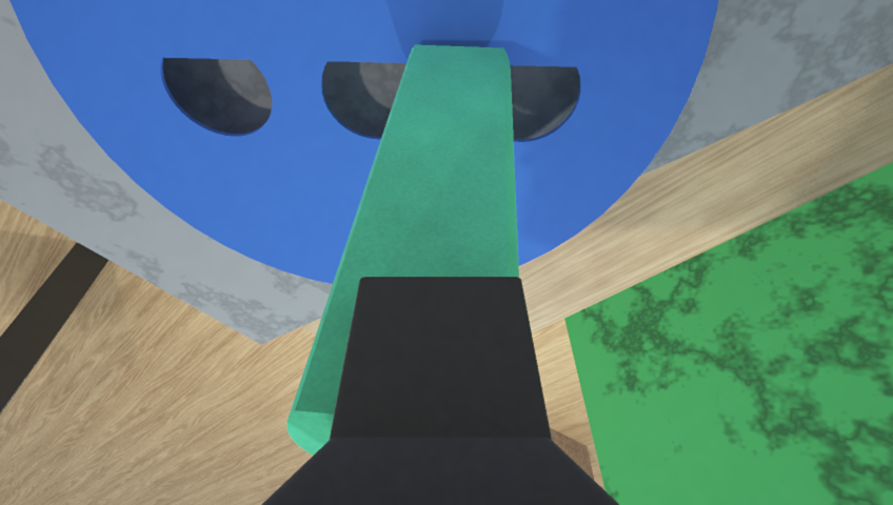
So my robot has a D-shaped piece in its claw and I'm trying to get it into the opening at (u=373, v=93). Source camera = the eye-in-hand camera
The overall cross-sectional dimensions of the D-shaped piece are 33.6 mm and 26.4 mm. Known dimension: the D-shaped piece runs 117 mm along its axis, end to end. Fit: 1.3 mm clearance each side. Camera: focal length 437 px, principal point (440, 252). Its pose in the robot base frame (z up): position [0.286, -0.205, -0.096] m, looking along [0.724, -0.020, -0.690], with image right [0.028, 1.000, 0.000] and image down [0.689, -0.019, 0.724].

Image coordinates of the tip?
(458, 76)
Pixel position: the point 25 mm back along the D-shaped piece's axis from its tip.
(452, 116)
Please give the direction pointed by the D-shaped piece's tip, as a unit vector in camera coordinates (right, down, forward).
[0.09, -0.73, 0.68]
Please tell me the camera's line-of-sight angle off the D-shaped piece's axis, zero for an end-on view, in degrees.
25
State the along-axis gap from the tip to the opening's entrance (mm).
6.8
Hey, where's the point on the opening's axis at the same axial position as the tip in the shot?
(371, 103)
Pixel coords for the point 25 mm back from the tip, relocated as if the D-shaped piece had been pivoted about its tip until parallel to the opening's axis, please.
(460, 115)
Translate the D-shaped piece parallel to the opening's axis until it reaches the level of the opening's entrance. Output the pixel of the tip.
(457, 67)
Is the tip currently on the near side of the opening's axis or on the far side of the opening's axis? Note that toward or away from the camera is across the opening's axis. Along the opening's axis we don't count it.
near side
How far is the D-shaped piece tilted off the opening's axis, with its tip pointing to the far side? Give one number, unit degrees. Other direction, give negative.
-1
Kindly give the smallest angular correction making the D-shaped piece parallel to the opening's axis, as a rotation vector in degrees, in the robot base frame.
[-5, 0, 0]
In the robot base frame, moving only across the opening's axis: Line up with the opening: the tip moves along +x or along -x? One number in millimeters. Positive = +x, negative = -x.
8.3
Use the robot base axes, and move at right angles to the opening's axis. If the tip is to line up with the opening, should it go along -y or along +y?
-y
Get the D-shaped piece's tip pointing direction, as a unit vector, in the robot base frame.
[0.00, 0.09, -1.00]
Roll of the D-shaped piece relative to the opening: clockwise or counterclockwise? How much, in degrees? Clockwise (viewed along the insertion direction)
1° counterclockwise
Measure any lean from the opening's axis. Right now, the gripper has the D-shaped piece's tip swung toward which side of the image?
Right
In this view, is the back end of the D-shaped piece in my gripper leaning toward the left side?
Yes
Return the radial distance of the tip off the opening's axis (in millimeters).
30.3
